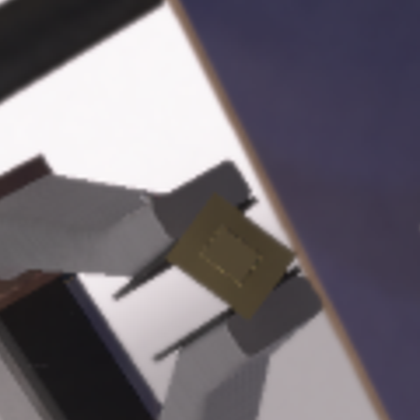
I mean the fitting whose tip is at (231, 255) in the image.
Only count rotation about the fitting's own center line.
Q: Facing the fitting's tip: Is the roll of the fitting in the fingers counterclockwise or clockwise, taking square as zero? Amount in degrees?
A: Counterclockwise, 21°
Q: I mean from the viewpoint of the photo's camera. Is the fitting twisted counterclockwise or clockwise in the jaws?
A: Counterclockwise
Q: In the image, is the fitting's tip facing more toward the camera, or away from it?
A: Toward
